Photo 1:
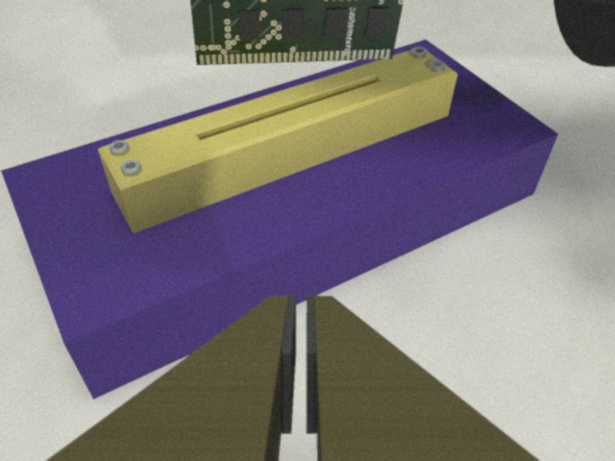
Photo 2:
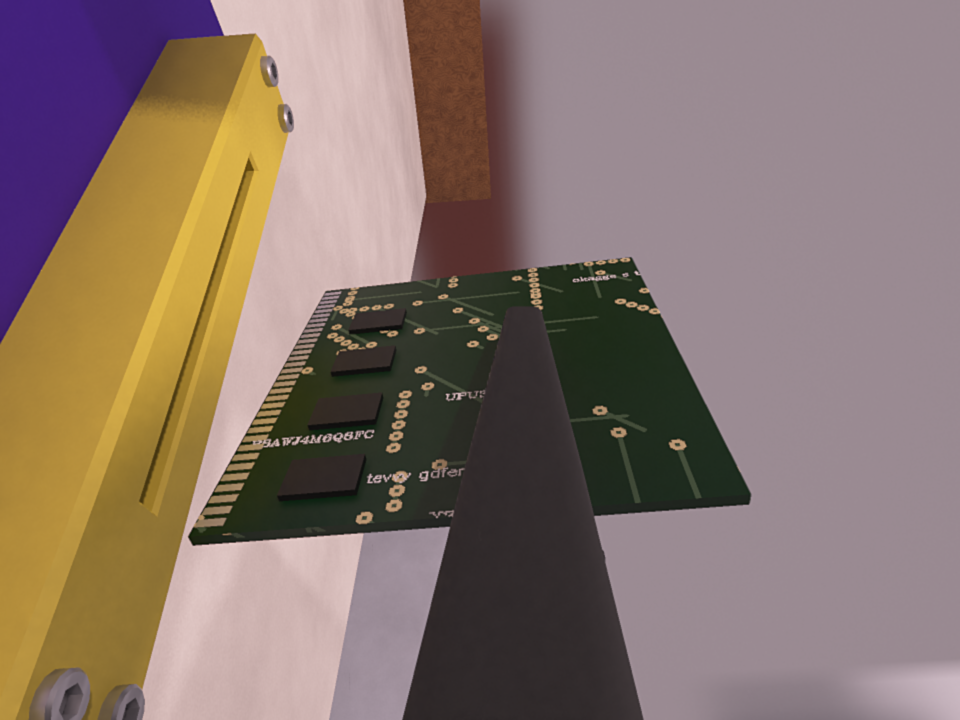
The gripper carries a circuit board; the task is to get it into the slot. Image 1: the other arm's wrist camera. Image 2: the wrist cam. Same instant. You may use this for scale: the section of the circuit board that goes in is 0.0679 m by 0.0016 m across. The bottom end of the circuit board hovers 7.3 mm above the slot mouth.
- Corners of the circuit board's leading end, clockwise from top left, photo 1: [200, 62], [387, 56], [388, 59], [200, 65]
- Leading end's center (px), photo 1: [296, 61]
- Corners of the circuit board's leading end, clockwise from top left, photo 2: [323, 293], [325, 300], [195, 537], [190, 528]
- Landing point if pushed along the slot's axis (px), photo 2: [233, 385]
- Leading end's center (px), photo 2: [276, 382]
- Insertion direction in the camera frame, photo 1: [-0.02, 0.67, 0.74]

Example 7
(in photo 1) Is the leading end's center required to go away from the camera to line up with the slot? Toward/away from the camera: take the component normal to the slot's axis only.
No

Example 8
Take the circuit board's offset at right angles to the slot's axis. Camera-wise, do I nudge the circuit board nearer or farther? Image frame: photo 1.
nearer
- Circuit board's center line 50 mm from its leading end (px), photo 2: [576, 353]
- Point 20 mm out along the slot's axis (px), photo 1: [293, 50]

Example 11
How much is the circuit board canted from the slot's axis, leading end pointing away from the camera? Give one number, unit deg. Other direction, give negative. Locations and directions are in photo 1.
3

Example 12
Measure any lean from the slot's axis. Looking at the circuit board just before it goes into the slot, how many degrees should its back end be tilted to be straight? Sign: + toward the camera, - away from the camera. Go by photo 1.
-3°
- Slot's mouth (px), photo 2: [213, 297]

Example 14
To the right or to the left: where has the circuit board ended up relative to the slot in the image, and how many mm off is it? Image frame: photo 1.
To the right, 0.8 mm

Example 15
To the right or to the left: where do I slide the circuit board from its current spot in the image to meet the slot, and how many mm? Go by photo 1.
To the left, 0.8 mm

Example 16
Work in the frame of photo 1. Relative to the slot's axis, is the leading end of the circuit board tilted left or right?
Left

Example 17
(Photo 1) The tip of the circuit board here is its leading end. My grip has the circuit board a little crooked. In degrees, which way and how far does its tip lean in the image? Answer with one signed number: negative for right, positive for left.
2°
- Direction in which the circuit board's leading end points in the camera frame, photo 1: [-0.06, 0.63, 0.77]
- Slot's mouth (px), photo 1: [293, 104]

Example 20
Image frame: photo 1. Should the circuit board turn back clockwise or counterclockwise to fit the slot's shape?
counterclockwise
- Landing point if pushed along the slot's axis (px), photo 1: [296, 79]

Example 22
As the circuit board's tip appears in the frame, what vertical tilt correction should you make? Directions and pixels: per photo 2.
Tip tilted up

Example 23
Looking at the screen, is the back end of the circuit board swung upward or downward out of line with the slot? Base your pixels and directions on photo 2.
upward

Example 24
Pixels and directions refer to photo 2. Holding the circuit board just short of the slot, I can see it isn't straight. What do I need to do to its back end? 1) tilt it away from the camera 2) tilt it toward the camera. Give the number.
1
